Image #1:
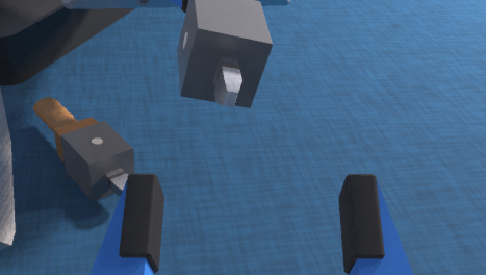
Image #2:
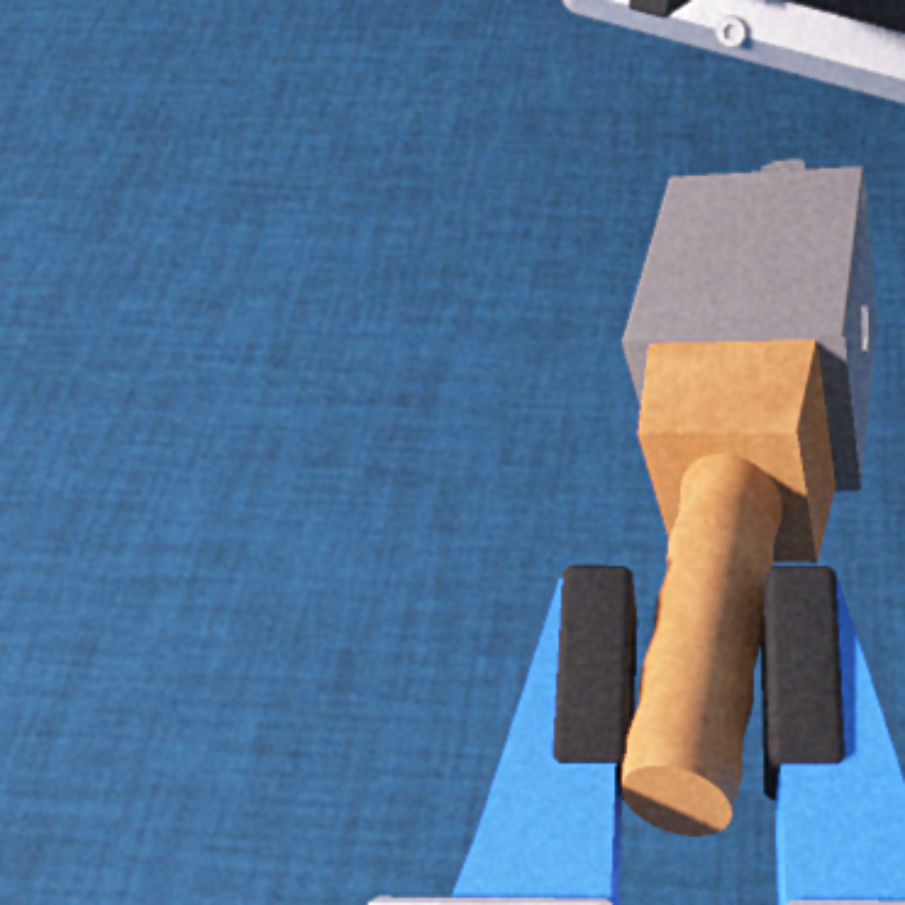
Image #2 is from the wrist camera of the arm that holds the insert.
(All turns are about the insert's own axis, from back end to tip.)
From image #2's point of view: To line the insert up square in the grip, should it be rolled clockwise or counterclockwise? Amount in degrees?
Clockwise, 10°

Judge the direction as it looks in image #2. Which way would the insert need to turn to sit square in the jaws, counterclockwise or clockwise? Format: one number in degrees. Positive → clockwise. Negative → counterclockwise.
10

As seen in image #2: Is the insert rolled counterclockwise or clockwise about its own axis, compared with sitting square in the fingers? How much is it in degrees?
Counterclockwise, 10°

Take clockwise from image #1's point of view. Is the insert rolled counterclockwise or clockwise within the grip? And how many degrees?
Clockwise, 10°
